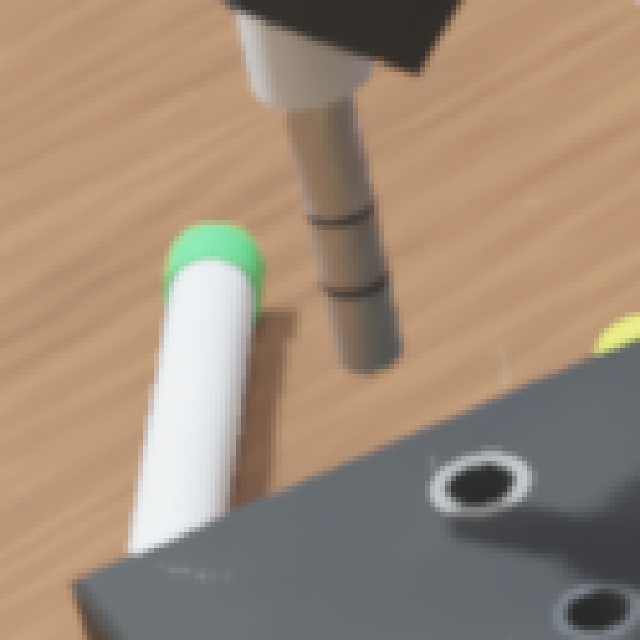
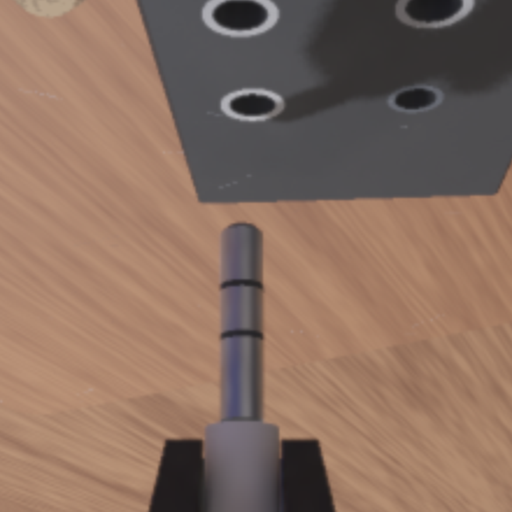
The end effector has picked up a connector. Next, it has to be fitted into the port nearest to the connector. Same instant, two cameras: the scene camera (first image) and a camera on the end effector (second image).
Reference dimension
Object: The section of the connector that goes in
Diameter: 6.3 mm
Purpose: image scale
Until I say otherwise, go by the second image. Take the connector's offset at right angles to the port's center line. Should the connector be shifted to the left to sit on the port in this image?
No

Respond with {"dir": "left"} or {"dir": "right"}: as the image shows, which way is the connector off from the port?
{"dir": "left"}

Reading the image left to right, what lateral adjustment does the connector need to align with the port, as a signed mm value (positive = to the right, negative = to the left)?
+1.6 mm

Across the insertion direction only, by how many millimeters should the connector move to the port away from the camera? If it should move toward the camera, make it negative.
-7.1 mm

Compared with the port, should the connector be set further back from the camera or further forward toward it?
Further forward

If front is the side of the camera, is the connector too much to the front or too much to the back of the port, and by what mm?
Too much to the back, 7.1 mm.
